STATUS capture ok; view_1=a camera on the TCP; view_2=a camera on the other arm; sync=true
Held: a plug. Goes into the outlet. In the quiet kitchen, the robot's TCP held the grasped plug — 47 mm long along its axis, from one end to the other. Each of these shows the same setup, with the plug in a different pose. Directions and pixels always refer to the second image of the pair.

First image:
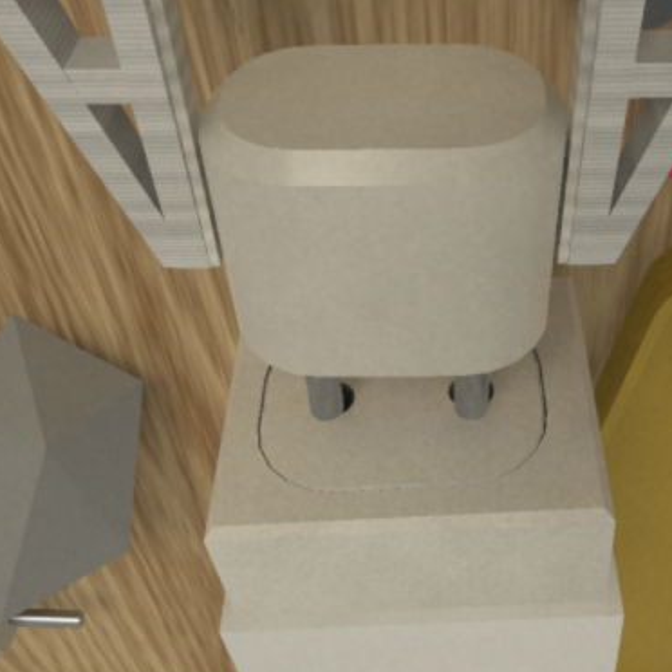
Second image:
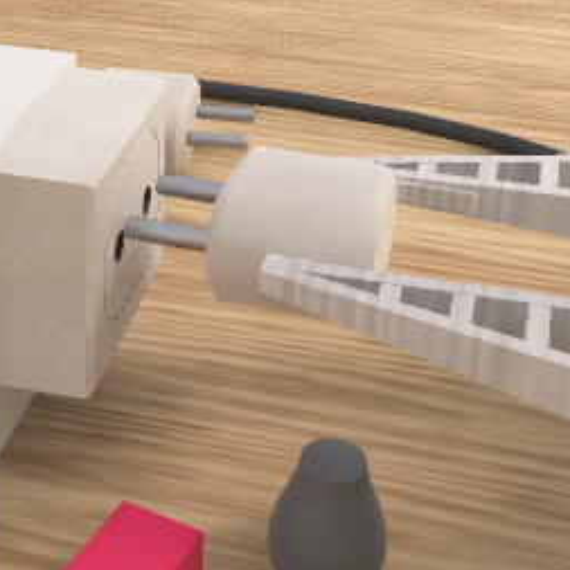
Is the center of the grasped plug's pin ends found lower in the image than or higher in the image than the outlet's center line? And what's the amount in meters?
Higher, 0.0038 m
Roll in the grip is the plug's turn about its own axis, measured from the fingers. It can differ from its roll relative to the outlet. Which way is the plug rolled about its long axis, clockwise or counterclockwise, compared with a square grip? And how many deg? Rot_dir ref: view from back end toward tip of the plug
0 degrees
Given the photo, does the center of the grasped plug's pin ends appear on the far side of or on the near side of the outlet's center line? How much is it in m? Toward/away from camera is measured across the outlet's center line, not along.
Near side, 0.0020 m
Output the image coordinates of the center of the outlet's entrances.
[133, 222]
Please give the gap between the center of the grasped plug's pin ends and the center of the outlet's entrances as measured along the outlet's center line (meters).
0.0018 m

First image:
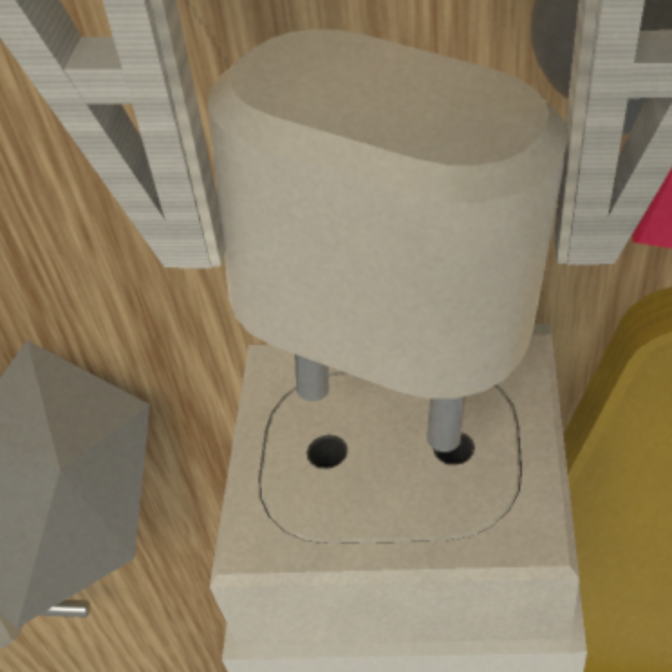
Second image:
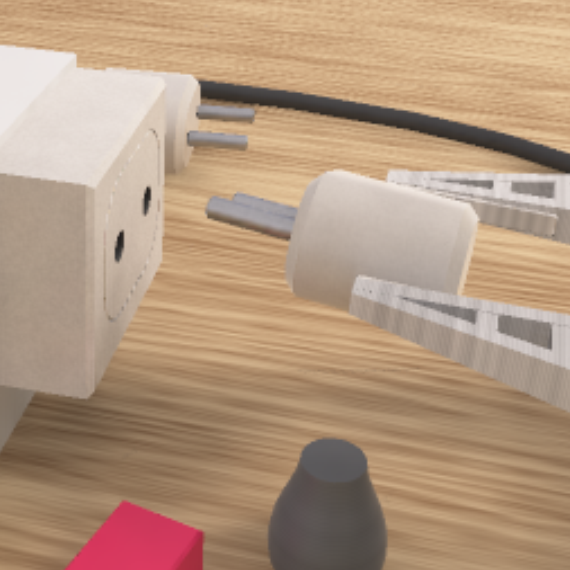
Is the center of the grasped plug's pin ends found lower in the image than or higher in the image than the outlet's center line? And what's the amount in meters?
Higher, 0.0058 m
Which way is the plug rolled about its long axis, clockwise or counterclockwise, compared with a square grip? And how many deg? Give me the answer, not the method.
Clockwise, 24 degrees
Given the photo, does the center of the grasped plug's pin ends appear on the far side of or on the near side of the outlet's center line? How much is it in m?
Near side, 0.0030 m
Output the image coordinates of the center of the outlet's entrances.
[133, 222]
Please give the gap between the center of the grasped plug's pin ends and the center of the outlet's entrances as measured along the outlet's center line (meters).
0.0173 m

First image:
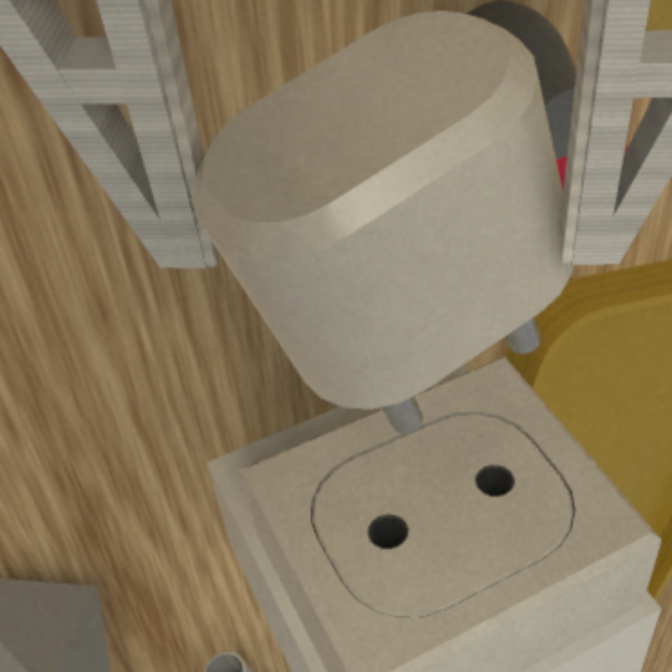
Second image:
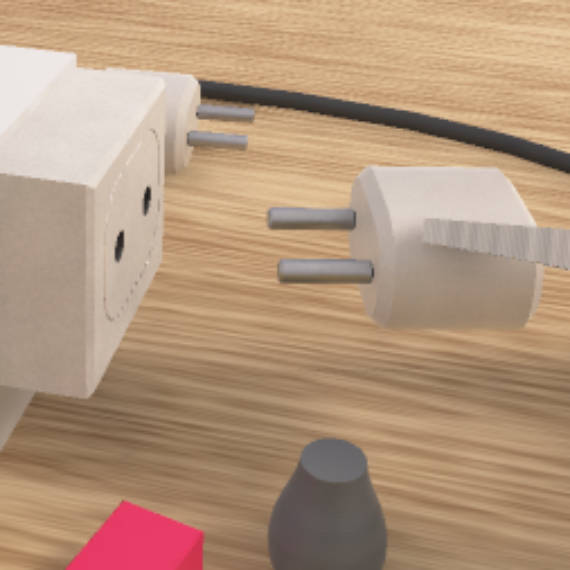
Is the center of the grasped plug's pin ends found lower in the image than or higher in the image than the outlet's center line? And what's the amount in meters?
Lower, 0.0003 m
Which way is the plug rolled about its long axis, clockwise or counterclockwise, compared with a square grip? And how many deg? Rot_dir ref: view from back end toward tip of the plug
Counterclockwise, 31 degrees
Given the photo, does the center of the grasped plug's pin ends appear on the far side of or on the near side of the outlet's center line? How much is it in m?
Near side, 0.0033 m
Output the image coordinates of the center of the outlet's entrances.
[133, 222]
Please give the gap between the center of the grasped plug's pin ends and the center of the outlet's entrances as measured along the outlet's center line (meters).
0.0282 m
